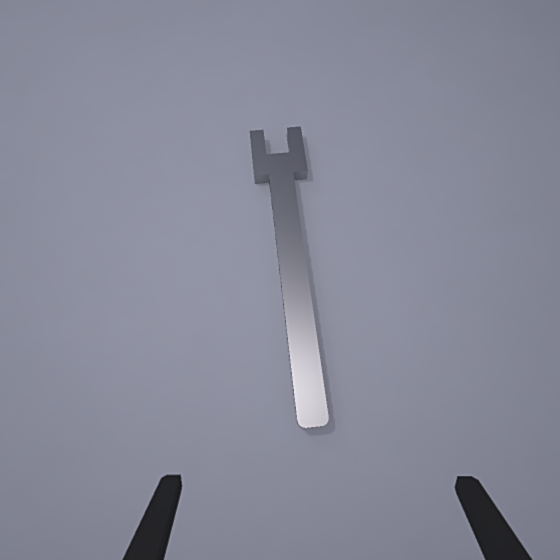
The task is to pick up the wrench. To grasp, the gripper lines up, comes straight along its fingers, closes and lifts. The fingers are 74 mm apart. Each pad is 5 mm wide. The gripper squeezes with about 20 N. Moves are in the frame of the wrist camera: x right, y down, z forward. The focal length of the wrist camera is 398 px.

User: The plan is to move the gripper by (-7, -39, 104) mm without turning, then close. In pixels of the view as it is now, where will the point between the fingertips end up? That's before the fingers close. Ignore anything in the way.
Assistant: (286, 308)

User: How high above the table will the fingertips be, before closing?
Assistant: 6 mm

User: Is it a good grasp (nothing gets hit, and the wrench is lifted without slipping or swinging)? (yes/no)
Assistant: yes
